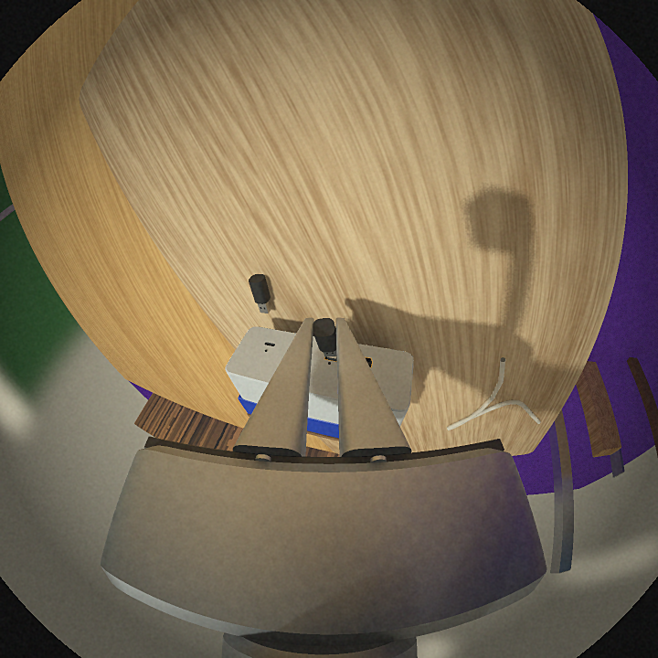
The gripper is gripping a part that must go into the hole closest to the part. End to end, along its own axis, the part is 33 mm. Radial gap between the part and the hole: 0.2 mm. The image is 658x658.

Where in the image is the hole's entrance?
x=331, y=356
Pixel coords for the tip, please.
x=330, y=351
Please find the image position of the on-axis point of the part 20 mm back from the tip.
x=326, y=338
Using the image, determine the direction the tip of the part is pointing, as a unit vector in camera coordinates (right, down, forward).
[0.12, 0.49, 0.86]
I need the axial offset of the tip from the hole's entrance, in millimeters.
8
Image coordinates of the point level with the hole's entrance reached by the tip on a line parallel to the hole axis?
x=331, y=359
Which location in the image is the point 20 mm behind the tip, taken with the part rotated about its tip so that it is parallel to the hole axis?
x=329, y=330
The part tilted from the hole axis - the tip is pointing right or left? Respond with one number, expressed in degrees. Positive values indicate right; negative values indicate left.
5
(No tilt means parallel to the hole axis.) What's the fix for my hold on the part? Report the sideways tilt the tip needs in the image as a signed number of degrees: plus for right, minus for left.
-5°
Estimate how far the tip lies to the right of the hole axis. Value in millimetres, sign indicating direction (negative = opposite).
-1
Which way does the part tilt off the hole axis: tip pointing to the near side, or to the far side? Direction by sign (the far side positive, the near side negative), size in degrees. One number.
15
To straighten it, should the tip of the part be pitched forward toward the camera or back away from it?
The tip should be pitched forward toward the camera.
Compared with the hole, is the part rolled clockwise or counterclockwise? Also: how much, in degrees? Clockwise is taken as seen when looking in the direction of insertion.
15 degrees counterclockwise
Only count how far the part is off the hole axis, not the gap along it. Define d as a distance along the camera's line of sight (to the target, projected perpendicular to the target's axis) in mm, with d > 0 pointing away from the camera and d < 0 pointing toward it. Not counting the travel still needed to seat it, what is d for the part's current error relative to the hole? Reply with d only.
-3
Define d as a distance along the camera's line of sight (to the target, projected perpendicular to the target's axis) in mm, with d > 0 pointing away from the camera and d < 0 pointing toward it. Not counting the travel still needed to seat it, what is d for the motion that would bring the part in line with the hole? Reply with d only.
3
